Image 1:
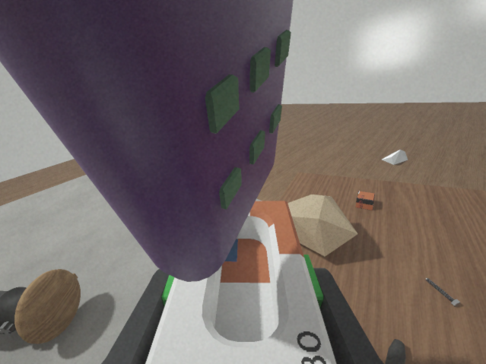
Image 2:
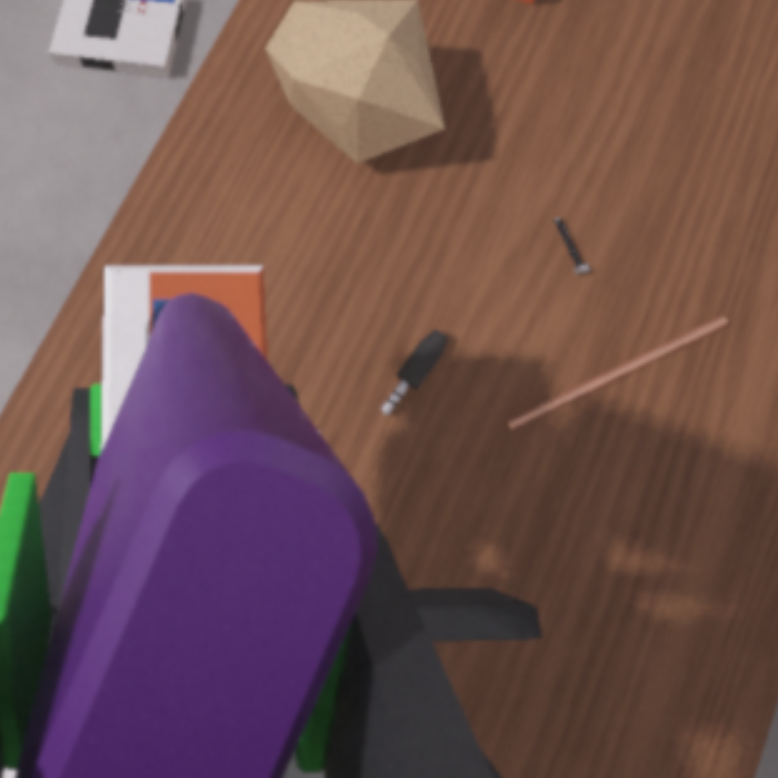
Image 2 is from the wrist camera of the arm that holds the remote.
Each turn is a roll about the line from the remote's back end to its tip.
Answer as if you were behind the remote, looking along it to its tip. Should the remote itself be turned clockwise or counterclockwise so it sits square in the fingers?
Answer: counterclockwise
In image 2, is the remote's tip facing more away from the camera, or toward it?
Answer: away
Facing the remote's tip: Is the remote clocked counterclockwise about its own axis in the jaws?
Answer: yes
